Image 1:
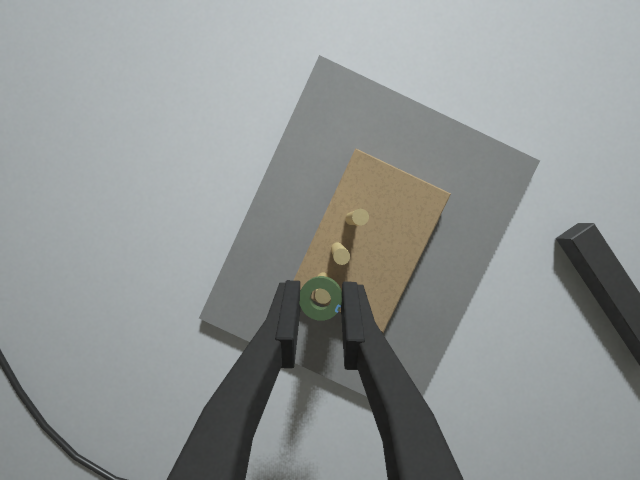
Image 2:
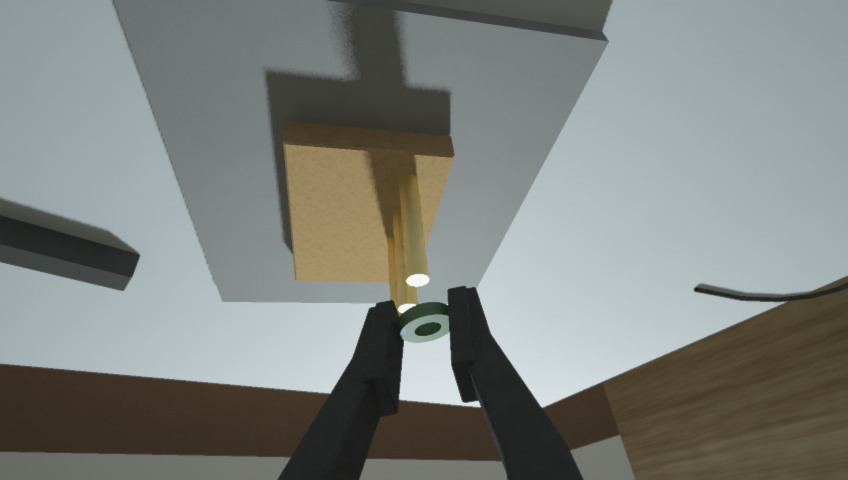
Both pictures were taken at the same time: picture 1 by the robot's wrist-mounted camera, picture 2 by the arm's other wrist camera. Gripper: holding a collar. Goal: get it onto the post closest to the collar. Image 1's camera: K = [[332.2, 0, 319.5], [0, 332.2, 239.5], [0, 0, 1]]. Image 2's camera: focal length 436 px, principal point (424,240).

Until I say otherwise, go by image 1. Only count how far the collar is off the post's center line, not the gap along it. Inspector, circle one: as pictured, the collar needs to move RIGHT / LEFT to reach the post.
Right
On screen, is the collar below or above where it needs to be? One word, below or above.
above
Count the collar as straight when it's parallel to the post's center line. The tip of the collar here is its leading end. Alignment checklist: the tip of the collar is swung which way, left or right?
right
